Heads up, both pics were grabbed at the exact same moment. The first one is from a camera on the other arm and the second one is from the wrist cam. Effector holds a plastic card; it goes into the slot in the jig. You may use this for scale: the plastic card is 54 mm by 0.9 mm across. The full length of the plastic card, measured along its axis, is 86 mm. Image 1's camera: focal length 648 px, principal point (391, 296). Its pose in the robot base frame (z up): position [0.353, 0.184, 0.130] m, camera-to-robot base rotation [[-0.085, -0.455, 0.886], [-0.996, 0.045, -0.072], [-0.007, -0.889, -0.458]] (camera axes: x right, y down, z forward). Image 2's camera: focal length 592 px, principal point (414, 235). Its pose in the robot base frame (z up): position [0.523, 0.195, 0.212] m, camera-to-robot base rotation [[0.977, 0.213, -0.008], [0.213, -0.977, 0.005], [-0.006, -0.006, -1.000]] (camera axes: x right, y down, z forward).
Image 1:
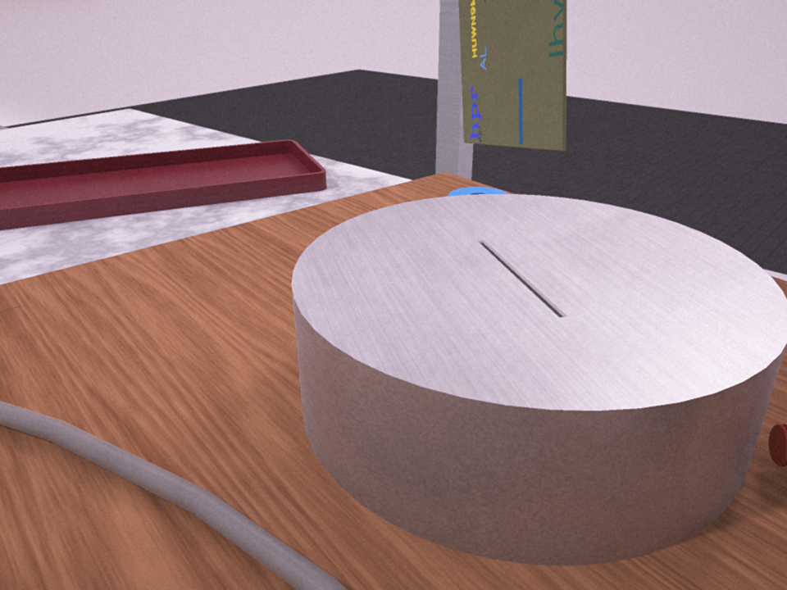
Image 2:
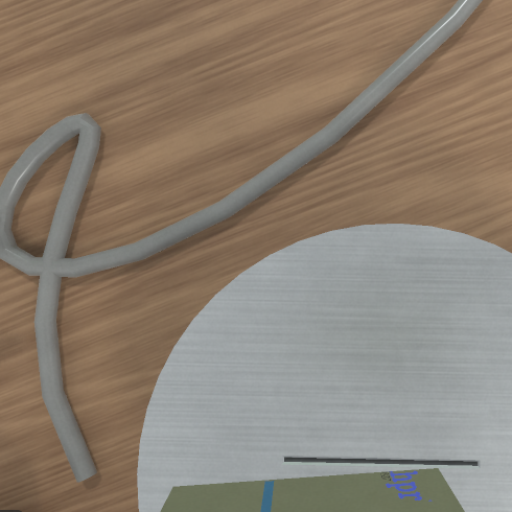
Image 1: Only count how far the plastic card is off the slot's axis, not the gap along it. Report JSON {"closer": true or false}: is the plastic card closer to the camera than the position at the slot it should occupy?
{"closer": true}
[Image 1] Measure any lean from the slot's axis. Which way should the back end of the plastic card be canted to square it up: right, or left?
It should be canted right.
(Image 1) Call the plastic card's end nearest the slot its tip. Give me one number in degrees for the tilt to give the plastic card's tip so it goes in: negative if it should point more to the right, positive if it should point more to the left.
+6°
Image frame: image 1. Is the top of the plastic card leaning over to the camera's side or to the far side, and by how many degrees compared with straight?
To the far side, 10 degrees.
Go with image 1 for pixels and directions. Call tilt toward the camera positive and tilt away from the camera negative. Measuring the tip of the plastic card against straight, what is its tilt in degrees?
+10°
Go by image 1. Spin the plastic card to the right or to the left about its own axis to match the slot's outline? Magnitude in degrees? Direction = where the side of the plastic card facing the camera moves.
1° left
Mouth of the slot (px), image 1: (517, 274)
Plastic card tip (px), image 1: (507, 146)
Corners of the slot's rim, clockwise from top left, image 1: (480, 242), (484, 242), (562, 313), (558, 314)
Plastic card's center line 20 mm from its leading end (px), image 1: (505, 61)
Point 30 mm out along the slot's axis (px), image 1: (525, 177)
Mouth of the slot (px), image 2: (380, 462)
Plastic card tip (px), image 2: (311, 478)
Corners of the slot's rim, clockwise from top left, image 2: (287, 458), (474, 462), (474, 466), (287, 462)
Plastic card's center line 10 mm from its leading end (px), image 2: (312, 499)
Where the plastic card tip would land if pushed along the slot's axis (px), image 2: (338, 417)
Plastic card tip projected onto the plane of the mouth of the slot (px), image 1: (495, 297)
